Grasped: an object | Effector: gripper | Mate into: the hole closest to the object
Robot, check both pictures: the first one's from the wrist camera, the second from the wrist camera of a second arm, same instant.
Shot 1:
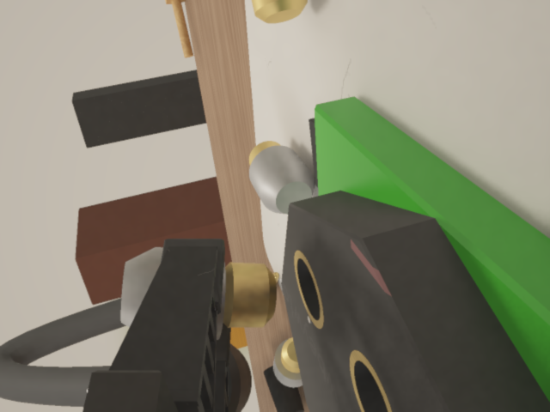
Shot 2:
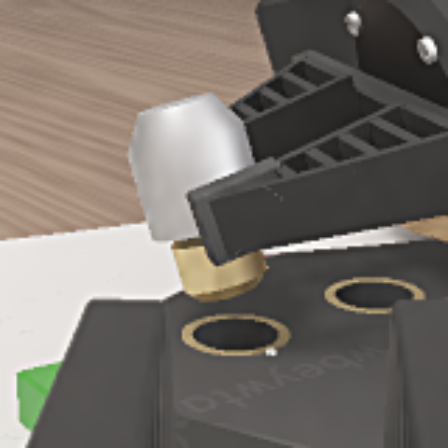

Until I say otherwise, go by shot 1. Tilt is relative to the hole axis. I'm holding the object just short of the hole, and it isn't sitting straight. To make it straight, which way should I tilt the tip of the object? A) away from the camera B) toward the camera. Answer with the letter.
B

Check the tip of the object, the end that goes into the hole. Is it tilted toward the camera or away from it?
Away from it

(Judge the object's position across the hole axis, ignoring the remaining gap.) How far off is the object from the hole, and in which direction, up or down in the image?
1 mm up

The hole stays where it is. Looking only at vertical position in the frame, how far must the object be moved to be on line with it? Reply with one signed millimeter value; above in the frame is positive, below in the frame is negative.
-1 mm

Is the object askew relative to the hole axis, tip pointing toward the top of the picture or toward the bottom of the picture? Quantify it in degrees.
16.8° down

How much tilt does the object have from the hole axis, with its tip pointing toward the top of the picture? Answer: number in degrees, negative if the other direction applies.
-16.8
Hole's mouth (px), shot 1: (308, 289)
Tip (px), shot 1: (271, 295)
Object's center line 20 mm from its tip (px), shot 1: (196, 293)
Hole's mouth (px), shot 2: (235, 334)
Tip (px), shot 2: (228, 291)
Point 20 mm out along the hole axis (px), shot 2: (236, 239)
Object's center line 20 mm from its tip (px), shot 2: (200, 193)
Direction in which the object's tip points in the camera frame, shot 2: [0.26, 0.96, -0.01]
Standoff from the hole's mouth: 10 mm
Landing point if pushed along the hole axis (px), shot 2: (228, 337)
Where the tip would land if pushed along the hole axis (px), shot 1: (305, 285)

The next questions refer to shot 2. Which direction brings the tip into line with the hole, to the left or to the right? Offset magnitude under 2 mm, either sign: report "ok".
ok
